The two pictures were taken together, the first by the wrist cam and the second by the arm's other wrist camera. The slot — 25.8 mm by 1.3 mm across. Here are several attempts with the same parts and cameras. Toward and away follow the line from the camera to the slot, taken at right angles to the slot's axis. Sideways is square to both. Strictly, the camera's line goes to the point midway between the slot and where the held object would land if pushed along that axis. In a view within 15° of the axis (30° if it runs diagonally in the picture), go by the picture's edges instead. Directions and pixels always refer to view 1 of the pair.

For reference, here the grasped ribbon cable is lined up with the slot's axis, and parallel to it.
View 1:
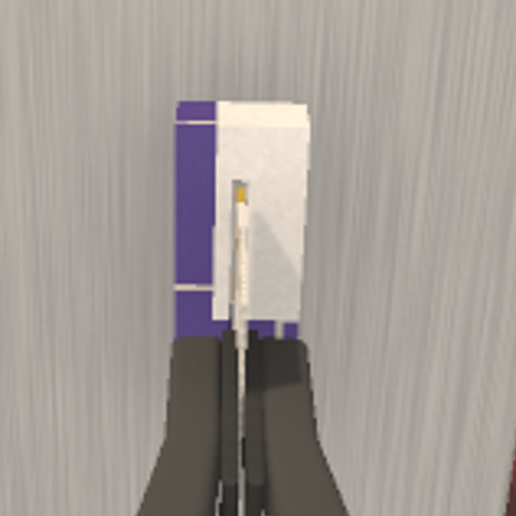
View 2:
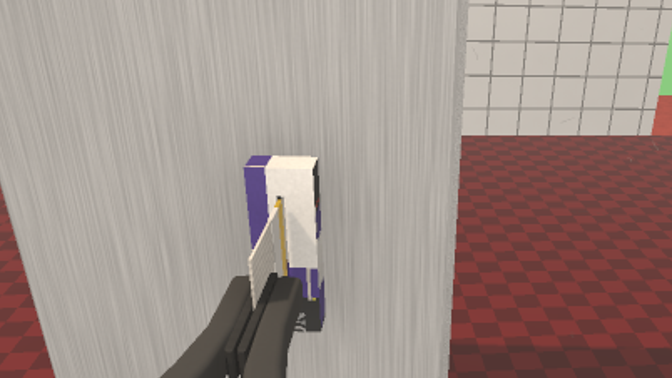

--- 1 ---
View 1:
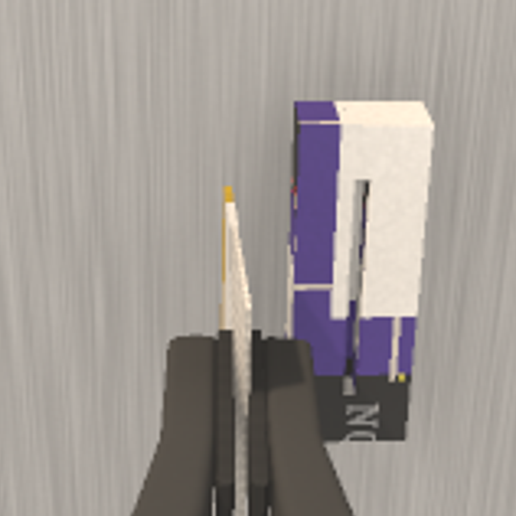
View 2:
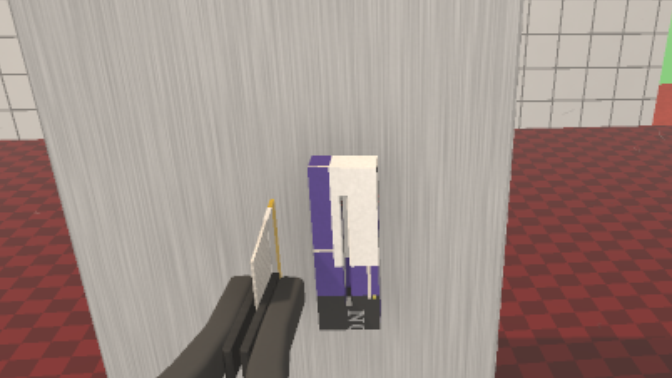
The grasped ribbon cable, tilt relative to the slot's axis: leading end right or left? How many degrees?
2° left

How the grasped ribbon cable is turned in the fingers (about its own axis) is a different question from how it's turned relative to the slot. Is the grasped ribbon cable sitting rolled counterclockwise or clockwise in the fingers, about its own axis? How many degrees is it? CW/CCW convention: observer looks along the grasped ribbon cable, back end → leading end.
0°

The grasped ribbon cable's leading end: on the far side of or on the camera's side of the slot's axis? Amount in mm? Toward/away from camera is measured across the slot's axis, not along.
2.5 mm to the camera's side

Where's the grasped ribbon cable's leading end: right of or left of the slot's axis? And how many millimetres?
13.9 mm left

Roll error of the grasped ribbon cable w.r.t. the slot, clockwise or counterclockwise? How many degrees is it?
0°
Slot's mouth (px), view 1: (356, 293)
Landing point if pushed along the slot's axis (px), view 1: (225, 292)

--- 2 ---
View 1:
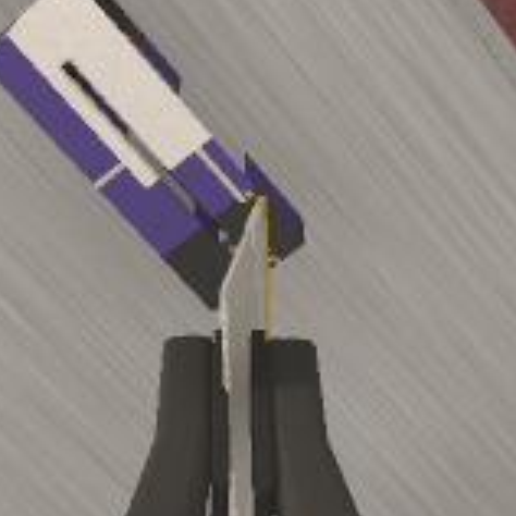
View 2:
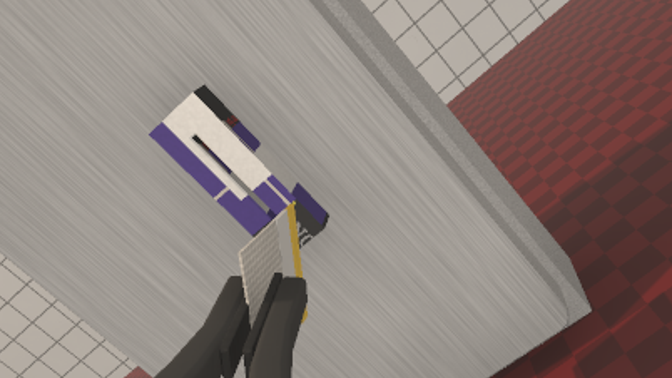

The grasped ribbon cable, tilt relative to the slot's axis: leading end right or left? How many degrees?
8° right

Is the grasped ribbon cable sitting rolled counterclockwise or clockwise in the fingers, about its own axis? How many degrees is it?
4° counterclockwise

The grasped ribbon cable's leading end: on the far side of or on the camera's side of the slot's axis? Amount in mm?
13.1 mm to the far side

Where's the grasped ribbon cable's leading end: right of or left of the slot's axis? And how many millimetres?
14.0 mm right

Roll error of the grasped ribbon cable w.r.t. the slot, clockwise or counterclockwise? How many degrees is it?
37° clockwise
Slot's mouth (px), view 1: (146, 154)
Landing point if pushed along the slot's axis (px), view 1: (265, 275)

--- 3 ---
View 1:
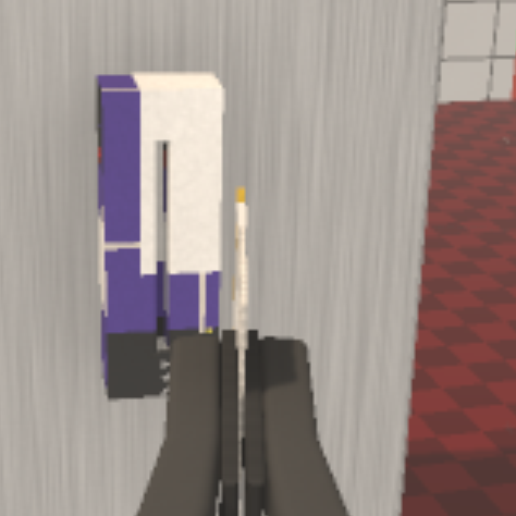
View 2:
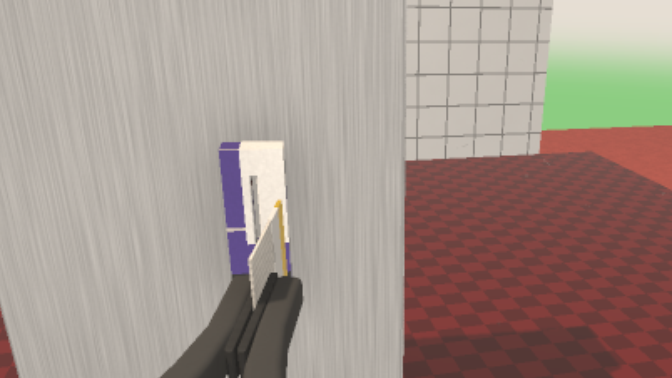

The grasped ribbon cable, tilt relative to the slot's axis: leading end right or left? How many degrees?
11° right

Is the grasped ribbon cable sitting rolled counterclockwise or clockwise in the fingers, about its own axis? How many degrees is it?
0°

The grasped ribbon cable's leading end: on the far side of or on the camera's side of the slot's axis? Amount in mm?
2.3 mm to the far side

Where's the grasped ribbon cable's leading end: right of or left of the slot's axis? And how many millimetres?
5.5 mm right

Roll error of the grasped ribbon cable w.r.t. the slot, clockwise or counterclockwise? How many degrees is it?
0°
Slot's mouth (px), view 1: (163, 250)
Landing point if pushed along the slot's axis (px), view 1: (213, 249)

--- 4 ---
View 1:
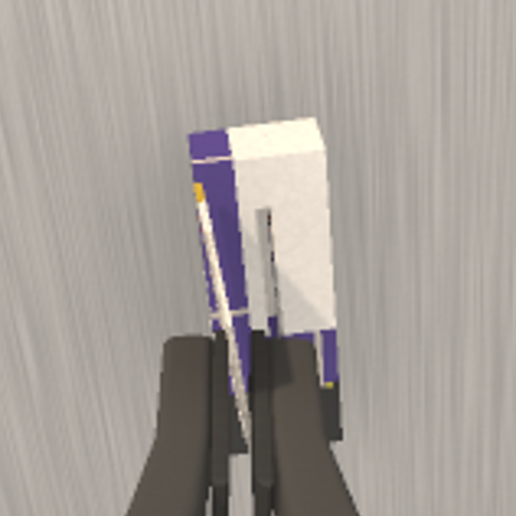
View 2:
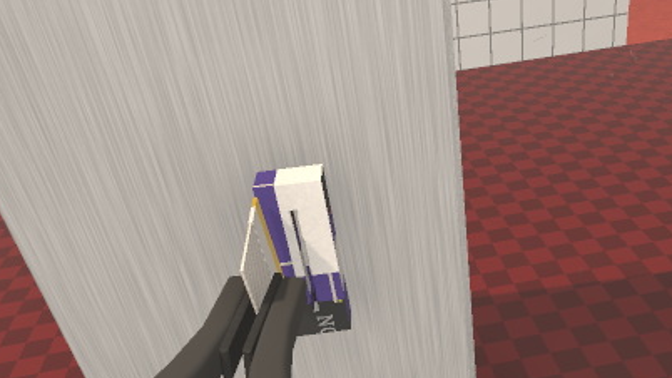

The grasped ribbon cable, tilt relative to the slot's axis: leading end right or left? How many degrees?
2° left

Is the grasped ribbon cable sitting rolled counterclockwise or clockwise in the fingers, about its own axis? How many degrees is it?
11° counterclockwise

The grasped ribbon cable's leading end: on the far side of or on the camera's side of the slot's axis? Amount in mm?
5.2 mm to the camera's side

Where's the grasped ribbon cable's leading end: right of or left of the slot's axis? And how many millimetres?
5.4 mm left

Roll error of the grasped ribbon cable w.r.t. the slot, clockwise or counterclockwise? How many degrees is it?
4° counterclockwise
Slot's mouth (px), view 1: (273, 313)
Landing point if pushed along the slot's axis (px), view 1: (216, 283)
